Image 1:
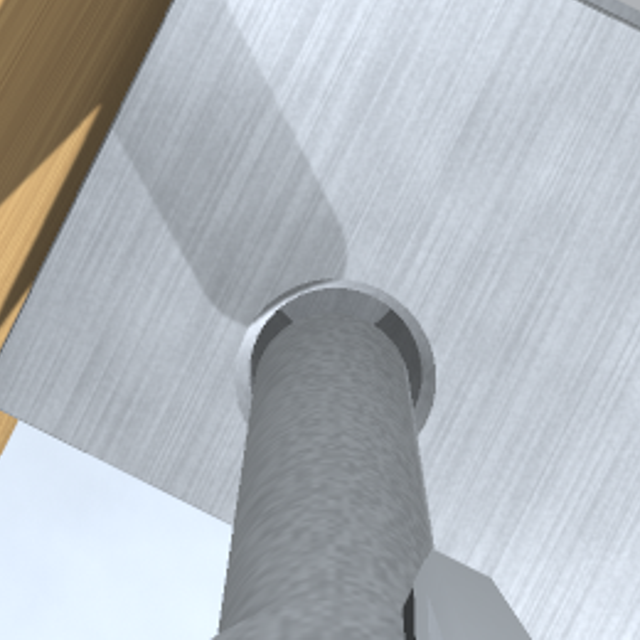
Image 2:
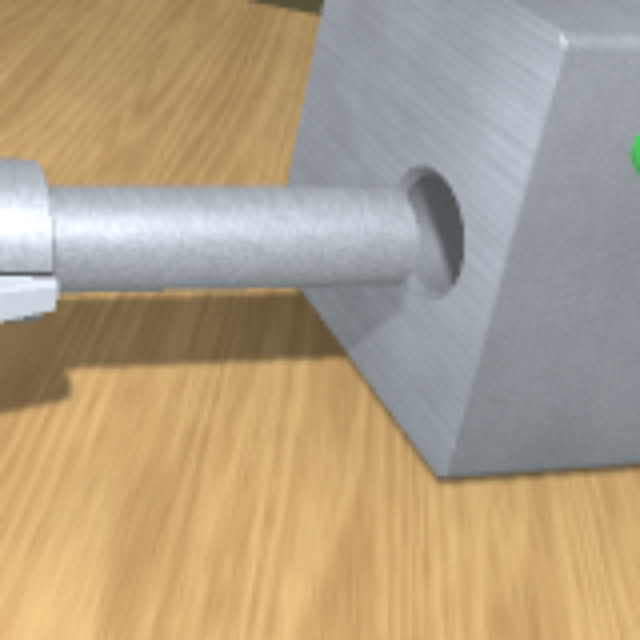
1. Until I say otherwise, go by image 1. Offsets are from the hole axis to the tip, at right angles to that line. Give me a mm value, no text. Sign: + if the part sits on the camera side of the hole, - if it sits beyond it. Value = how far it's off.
1
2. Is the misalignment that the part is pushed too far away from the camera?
No
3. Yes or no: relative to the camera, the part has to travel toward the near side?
No
